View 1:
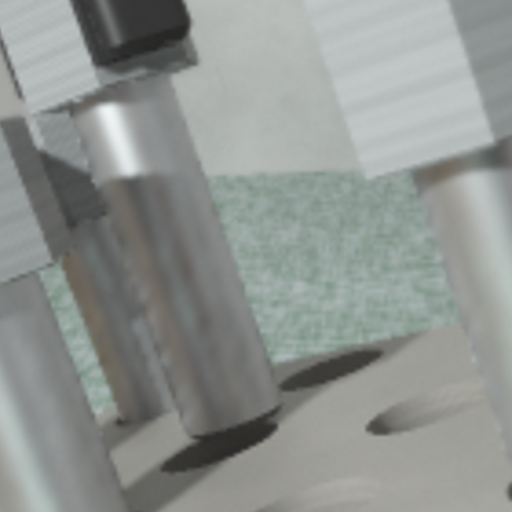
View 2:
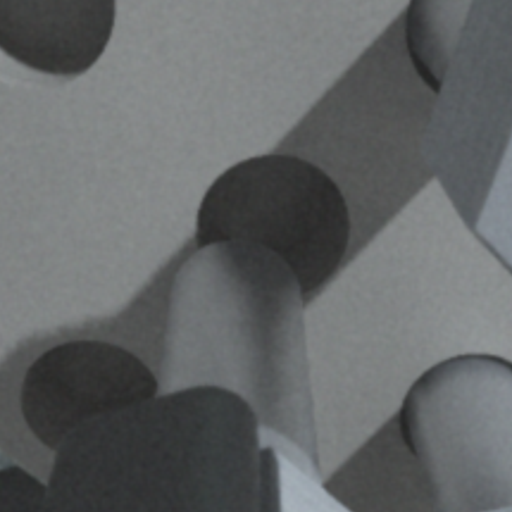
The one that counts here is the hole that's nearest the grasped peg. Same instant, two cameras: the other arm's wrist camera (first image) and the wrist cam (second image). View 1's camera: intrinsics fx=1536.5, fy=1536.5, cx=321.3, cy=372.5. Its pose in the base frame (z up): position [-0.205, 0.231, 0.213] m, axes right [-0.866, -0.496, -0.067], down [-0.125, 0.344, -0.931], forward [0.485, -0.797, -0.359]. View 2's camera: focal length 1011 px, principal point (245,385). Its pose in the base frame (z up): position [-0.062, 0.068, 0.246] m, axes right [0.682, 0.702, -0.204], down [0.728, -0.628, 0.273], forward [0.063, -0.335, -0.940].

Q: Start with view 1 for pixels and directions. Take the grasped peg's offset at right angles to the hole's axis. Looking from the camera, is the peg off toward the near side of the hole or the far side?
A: Far side

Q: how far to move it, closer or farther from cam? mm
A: closer, 9.9 mm
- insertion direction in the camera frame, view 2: [-0.02, -0.49, 0.87]
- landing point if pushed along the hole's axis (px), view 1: (238,426)

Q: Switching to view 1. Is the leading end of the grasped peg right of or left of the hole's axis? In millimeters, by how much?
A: right, 4.2 mm

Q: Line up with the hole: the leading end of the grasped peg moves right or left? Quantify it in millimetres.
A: left, 4.2 mm

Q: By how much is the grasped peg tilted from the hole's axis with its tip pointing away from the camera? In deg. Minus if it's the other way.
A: -2
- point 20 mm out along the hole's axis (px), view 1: (177,335)
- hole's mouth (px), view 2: (272,230)
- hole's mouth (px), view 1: (219,446)
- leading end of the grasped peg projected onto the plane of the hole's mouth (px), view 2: (236,294)
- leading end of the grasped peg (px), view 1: (237,424)
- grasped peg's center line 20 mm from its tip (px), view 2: (234,366)

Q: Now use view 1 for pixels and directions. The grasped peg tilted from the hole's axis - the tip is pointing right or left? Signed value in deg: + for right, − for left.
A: -1
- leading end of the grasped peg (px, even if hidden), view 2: (236,295)
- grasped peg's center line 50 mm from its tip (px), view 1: (139,149)
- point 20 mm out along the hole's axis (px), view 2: (279,289)
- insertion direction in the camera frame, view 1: [0.33, 0.92, 0.19]
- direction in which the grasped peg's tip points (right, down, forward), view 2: [0.00, -0.51, 0.86]

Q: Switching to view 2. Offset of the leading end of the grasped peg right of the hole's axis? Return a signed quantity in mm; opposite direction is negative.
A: -5.6

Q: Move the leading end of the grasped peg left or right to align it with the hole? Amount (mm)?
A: right, 5.6 mm
